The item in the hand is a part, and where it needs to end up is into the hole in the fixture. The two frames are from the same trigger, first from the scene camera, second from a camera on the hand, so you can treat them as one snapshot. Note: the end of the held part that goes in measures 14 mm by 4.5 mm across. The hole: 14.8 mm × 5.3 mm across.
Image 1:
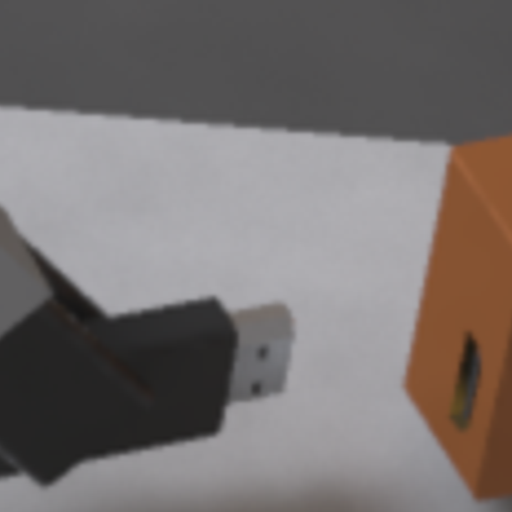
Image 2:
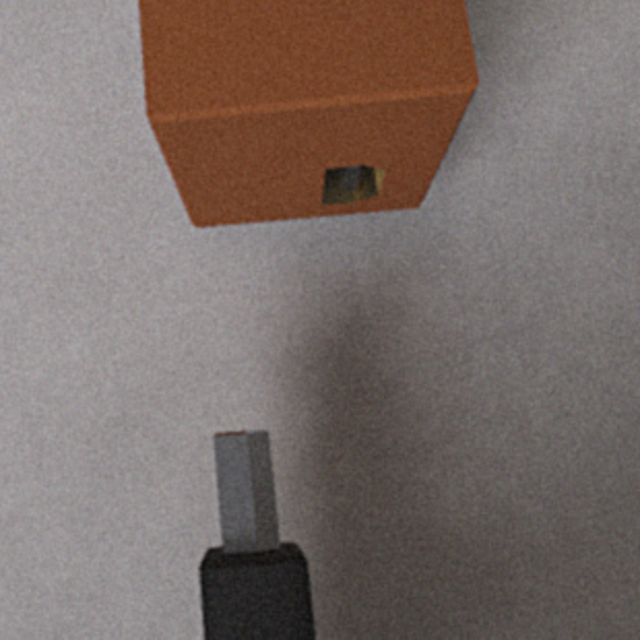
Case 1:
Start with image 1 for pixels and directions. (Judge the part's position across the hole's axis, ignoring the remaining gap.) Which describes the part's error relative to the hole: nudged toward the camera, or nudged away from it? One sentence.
It's nudged away from the camera.
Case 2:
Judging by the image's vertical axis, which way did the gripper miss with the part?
Up
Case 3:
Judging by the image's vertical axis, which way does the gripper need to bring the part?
Down
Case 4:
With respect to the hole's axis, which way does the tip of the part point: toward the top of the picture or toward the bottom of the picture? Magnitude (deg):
0 degrees
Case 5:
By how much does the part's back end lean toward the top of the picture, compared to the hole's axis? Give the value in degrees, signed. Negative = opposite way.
0
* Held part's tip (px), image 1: [283, 353]
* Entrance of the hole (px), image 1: [466, 385]
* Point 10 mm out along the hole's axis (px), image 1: [395, 399]
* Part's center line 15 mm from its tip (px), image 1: [175, 374]
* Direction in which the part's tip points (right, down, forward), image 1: [0.95, -0.21, 0.24]
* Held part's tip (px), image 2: [241, 433]
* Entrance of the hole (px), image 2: [352, 185]
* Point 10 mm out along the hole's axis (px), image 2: [367, 297]
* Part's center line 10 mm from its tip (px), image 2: [253, 563]
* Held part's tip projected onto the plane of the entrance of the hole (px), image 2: [220, 196]
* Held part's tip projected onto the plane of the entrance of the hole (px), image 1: [428, 324]
